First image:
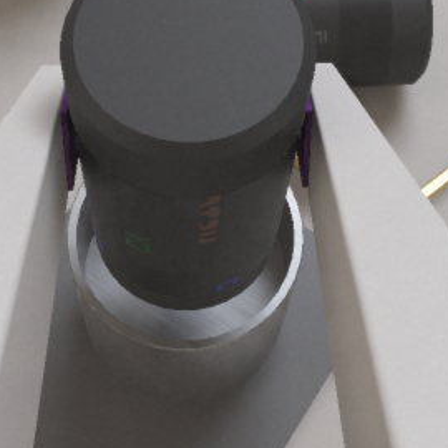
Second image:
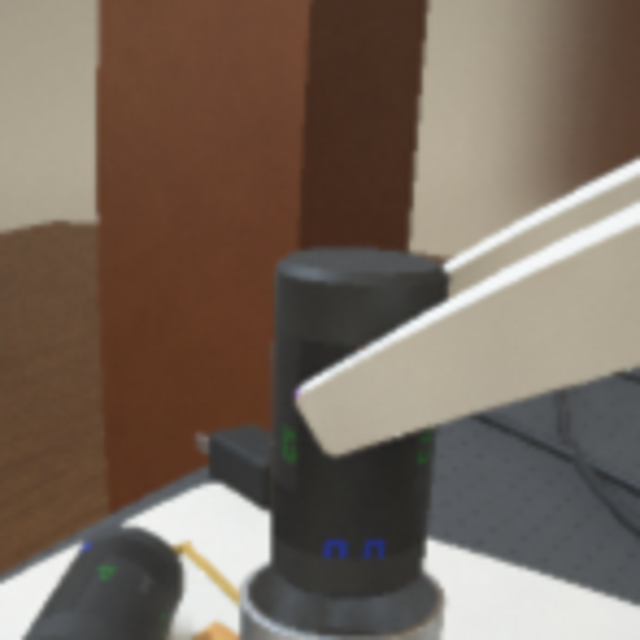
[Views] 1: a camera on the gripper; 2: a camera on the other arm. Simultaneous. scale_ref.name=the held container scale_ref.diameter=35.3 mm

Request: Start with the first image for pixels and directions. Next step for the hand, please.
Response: It's lined up and straight, so push it straight in.
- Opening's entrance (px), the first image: [185, 233]
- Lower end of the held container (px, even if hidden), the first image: [186, 226]
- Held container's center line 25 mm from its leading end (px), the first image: [186, 174]
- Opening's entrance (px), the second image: [342, 590]
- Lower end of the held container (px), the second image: [347, 567]
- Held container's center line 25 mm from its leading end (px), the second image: [352, 466]
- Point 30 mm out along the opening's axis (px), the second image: [347, 470]
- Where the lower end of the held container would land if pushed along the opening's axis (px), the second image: [346, 590]
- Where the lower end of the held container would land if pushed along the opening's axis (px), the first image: [185, 236]
